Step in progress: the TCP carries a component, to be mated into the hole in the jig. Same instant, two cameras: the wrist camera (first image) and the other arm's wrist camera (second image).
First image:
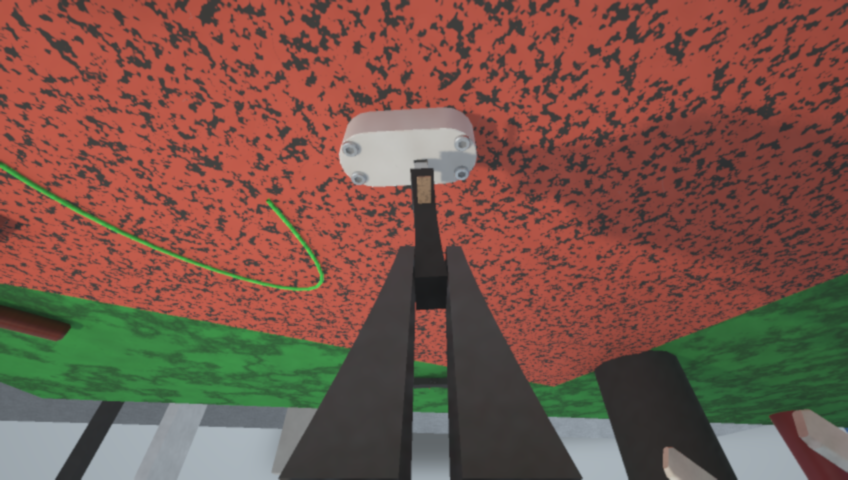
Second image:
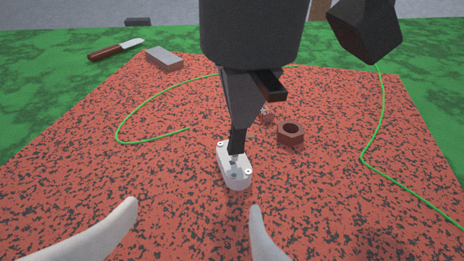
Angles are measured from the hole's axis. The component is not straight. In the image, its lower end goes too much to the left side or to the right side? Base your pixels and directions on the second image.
left

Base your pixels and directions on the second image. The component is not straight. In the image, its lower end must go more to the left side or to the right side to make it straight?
right

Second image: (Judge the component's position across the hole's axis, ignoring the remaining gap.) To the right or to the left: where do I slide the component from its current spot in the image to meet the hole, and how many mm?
To the left, 1.3 mm

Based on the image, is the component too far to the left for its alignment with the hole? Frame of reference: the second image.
No

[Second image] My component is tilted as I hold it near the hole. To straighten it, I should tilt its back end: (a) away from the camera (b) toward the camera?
a

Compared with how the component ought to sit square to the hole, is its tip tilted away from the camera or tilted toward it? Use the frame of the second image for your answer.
Away from the camera
